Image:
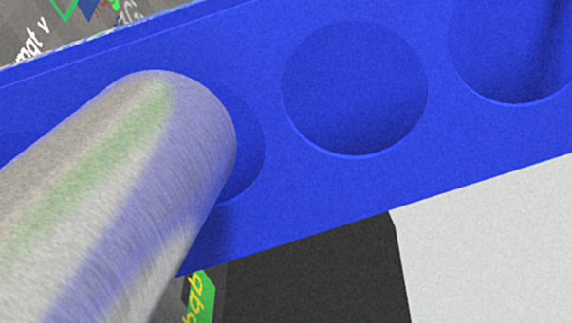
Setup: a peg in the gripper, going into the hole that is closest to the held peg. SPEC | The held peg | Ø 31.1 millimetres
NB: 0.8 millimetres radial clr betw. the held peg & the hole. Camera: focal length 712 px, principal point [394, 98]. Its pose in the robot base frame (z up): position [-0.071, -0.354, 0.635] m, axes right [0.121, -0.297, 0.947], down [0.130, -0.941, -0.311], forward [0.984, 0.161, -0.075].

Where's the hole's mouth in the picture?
[192, 145]
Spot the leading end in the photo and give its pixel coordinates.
[162, 141]
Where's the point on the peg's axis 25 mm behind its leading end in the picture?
[118, 193]
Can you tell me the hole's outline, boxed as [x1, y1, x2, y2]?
[119, 77, 265, 209]
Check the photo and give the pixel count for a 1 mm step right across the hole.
4.5
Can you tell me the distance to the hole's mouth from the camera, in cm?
16.8 cm
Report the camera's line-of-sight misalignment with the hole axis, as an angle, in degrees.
27
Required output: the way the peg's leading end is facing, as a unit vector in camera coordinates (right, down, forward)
[0.00, -0.31, 0.95]
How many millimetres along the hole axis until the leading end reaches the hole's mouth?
10.6 mm
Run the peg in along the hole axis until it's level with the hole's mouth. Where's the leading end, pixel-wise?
[175, 122]
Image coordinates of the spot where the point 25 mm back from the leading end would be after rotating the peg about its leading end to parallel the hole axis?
[124, 197]
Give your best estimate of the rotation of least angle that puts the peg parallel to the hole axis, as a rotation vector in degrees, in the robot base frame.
[-1, 1, 2]
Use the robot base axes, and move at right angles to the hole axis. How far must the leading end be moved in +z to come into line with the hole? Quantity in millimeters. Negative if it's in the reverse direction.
1.4
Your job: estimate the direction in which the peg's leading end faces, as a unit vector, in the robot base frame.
[0.90, 0.45, 0.03]
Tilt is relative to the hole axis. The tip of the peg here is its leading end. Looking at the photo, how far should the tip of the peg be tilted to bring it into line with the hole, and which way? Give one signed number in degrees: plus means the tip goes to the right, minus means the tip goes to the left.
-2°
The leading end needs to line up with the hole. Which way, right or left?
right
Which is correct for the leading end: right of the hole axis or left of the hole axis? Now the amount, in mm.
3.3 mm left
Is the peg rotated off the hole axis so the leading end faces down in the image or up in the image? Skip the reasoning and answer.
down
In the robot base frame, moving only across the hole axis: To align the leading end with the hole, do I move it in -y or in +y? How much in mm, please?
5.7 mm -y
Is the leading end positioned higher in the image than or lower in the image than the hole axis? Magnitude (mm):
5.7 mm higher
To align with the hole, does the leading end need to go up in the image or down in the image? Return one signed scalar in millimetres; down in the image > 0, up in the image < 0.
5.7
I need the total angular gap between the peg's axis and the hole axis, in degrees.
3
